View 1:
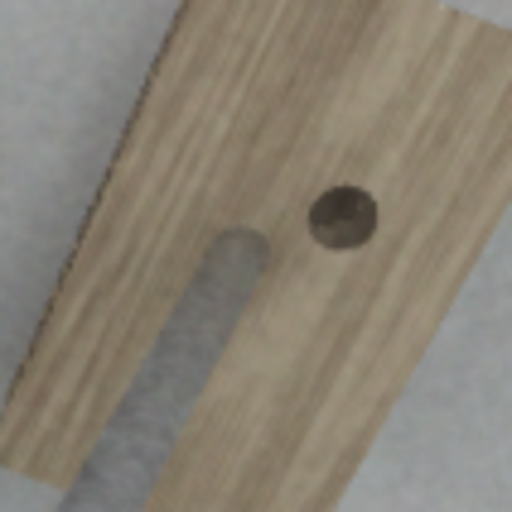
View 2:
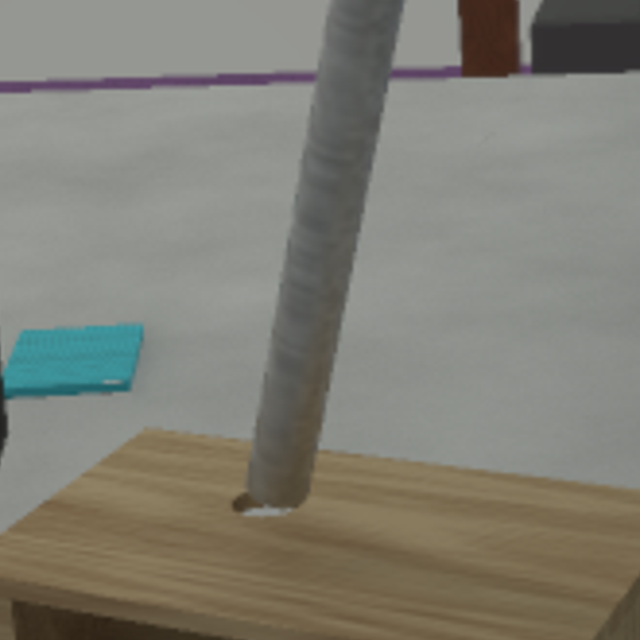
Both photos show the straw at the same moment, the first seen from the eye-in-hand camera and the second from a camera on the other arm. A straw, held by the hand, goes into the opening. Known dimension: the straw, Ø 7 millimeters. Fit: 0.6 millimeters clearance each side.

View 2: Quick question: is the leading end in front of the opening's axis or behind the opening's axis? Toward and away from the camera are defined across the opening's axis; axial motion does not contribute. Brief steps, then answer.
Leading end at (277, 488), opening at (266, 502)
Gap along the axis ≈ 6.8 mm
Pushed straight in, it lands at (281, 546)
Its miss has a component of 44.8 px toward the viewer
Scale that way ≈ 3.67 px/mm
Offset = 44.8 / 3.67 = 12.2 mm
Final answer: in front
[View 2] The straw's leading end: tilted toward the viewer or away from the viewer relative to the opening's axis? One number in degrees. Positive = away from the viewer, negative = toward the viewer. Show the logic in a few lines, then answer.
If it were straight, the straw would be seen about 67° from end-on
It's seen about 52° from end-on
Its tail end leans 67 - 52 = 15° toward the viewer, so its leading end points away from the viewer
Final answer: 15
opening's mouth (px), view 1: (343, 219)
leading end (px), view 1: (239, 253)
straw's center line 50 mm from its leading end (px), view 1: (123, 465)
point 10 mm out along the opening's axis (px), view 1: (351, 234)
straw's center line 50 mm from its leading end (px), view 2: (351, 84)
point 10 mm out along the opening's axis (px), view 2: (259, 421)
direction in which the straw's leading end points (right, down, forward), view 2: [-0.11, 0.85, 0.51]
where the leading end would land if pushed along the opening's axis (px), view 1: (237, 242)
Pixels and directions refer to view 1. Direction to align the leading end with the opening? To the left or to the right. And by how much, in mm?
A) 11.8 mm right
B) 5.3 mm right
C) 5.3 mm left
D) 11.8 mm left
A
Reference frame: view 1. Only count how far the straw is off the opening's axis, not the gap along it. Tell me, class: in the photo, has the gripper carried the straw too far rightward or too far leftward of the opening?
It has carried it too far leftward.
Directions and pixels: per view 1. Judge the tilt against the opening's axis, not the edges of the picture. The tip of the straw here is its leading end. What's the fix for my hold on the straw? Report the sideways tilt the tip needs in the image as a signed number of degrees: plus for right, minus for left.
-13°
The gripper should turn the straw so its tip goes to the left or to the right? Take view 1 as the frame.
So the tip goes to the left.
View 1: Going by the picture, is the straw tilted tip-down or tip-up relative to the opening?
tip-up
